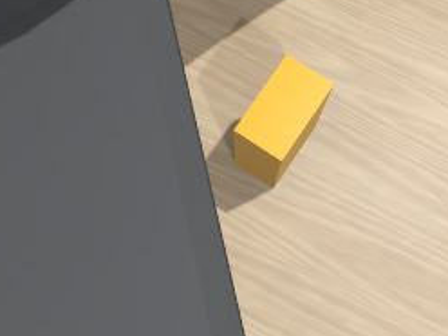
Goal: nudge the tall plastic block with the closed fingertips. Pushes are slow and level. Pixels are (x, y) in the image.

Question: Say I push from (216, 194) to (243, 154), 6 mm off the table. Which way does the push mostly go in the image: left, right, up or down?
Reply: up

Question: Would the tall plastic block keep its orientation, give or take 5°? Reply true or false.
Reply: false
